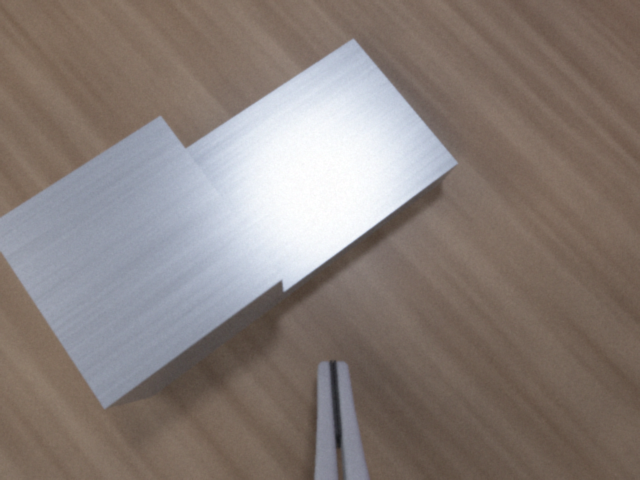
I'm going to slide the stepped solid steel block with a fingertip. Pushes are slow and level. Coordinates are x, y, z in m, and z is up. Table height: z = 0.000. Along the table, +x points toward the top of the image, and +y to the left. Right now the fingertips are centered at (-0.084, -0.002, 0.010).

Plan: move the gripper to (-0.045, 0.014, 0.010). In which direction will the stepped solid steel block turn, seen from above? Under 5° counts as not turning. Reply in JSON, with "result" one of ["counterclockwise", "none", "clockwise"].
{"result": "counterclockwise"}
